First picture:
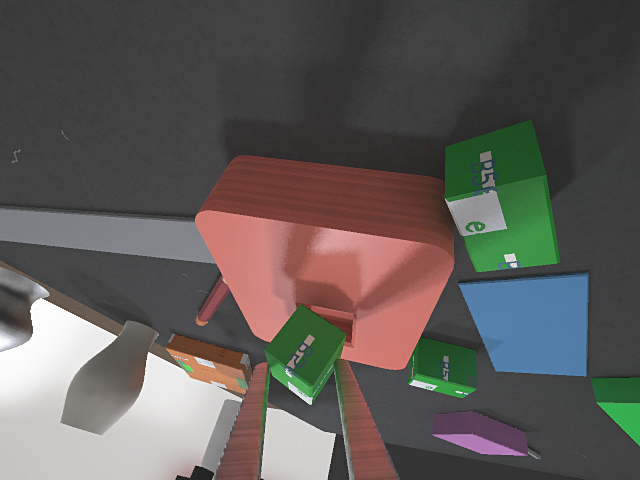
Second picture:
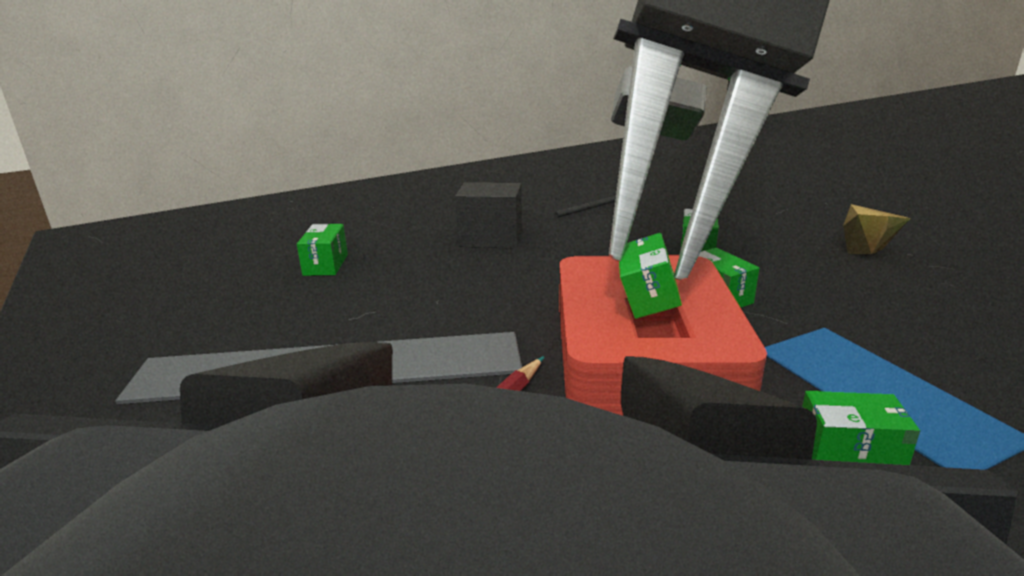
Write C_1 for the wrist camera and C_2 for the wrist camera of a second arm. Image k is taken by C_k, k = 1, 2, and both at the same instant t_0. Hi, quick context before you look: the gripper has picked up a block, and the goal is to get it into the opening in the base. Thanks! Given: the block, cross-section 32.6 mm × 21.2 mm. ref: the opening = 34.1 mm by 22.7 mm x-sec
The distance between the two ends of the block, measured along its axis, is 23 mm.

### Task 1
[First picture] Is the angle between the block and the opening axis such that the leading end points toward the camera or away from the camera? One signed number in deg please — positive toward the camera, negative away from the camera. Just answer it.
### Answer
2
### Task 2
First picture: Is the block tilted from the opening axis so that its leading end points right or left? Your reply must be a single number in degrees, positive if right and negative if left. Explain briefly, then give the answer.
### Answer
Leading end at (322, 333)
20 mm back along its center line: (293, 373)
If it were straight, that would be at (310, 381)
The difference has a component of 18.1 px left
At about 2.57 px/mm, that's 18.1 / 2.57 = 7.0 mm
Its rear end leans asin(7.0 / 20) = 20° that way, so its leading end points right
=> 20
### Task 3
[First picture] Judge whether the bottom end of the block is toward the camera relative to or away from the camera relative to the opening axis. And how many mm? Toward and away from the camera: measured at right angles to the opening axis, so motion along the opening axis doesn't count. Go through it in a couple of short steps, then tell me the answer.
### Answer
The first picture: leading end at (322, 333), opening at (327, 327)
The second picture: leading end at (655, 296), opening at (658, 316)
Let g be the gap along the axis, d the offset away from the first picture's camera, and s the offset to the right in the first picture
s ≈ -1.3 mm
In the first picture it looks 2.8 mm out along the axis: 0.92 g + 0.38 d = 2.8
In the second picture it looks 9.5 mm out along the axis: 0.88 g - 0.48 d + 0.04 s = 9.5
Solving: g = 6.4 mm, d = -8.1 mm
=> 8.1 mm toward
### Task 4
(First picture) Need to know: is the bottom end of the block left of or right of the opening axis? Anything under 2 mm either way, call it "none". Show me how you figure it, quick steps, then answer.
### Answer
Leading end at (322, 333), opening at (327, 327)
Gap along the axis ≈ 6.5 mm
Pushed straight in, it lands at (326, 319)
Its miss has a component of 2.9 px left
Scale that way ≈ 2.26 px/mm
Offset = 2.9 / 2.26 = 1.3 mm
=> none
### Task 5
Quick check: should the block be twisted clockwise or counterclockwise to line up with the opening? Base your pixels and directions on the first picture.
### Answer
counterclockwise
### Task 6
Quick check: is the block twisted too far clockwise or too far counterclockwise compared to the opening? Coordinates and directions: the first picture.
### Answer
clockwise
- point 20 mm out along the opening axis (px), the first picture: (316, 371)
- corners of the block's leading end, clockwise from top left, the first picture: (303, 304), (345, 332), (339, 357), (304, 333)
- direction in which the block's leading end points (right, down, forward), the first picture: [0.57, -0.65, 0.50]
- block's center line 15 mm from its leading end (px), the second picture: (646, 268)
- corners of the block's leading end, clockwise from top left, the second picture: (633, 286), (673, 275), (680, 306), (637, 318)
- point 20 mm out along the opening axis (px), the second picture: (661, 277)
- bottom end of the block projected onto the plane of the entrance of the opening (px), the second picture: (654, 308)
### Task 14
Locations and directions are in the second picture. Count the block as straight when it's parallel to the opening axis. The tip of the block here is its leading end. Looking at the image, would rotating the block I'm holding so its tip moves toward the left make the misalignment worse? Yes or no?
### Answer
No
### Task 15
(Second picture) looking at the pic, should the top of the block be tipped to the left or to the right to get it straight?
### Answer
right
